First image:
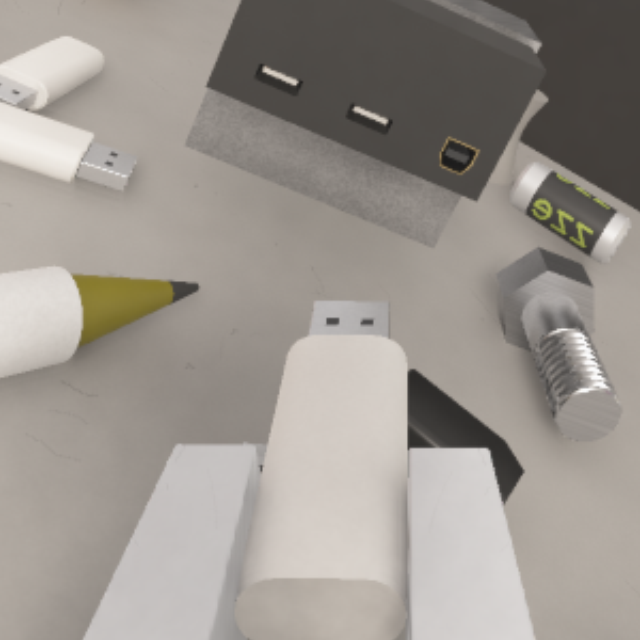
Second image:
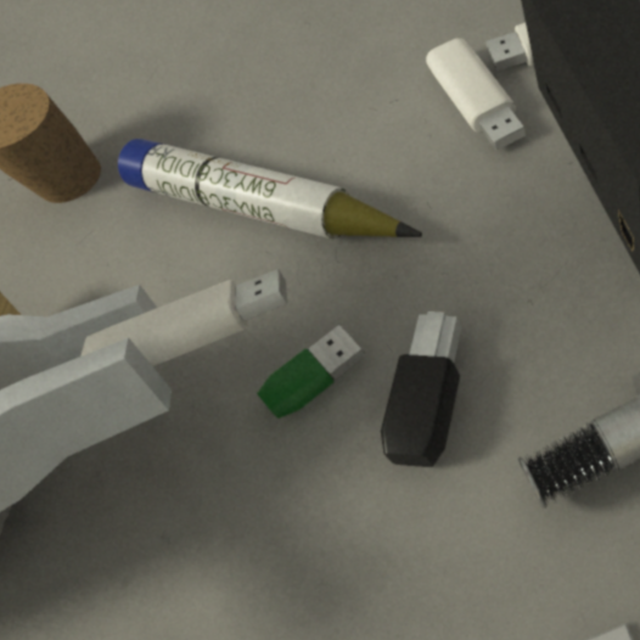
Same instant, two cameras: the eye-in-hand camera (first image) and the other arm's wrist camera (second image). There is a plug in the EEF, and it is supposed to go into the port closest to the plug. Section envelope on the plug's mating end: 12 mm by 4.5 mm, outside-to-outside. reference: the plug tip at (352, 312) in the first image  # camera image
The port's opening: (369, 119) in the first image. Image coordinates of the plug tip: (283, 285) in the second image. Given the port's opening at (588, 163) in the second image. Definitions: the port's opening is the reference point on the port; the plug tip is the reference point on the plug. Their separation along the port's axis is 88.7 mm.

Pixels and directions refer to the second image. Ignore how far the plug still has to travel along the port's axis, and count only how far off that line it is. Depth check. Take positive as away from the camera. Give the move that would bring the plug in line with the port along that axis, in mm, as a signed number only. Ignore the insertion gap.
+1
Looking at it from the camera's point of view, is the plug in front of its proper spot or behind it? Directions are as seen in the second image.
front
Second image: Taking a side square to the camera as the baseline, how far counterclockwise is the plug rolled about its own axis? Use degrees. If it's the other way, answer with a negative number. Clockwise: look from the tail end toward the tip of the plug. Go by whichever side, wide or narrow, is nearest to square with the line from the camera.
-28
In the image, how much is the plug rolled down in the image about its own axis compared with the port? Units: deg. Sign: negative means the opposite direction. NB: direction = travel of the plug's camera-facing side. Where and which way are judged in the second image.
-23
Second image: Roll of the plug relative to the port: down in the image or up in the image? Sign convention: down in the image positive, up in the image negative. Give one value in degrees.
-23
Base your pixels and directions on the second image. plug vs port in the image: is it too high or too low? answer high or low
low
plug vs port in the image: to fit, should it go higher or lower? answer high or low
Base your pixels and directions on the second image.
high
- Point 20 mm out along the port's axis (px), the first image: (365, 147)
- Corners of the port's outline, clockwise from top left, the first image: (351, 102), (393, 120), (386, 135), (344, 117)
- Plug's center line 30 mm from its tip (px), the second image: (172, 330)
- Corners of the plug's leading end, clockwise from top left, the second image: (278, 268), (286, 281), (288, 304), (279, 290)
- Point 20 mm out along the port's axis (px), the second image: (522, 189)
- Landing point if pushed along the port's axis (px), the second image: (590, 167)
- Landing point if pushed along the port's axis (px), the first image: (374, 121)
